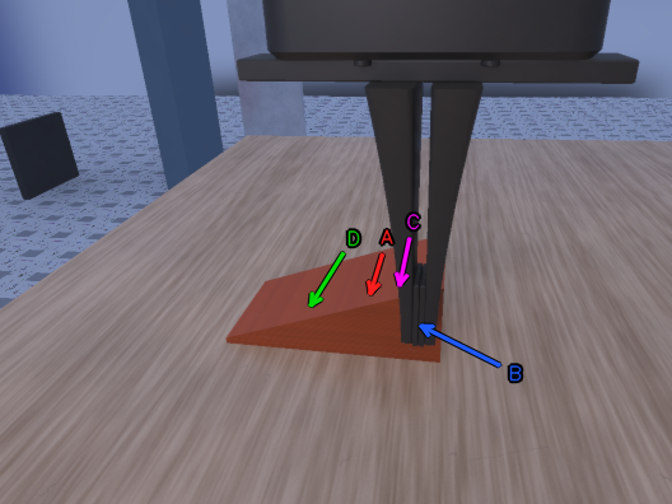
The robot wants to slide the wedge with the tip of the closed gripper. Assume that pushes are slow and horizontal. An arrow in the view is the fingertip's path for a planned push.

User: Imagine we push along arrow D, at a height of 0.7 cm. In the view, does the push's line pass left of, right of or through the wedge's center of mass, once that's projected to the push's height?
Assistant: Left of it

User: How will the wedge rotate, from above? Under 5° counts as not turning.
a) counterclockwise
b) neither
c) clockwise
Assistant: a
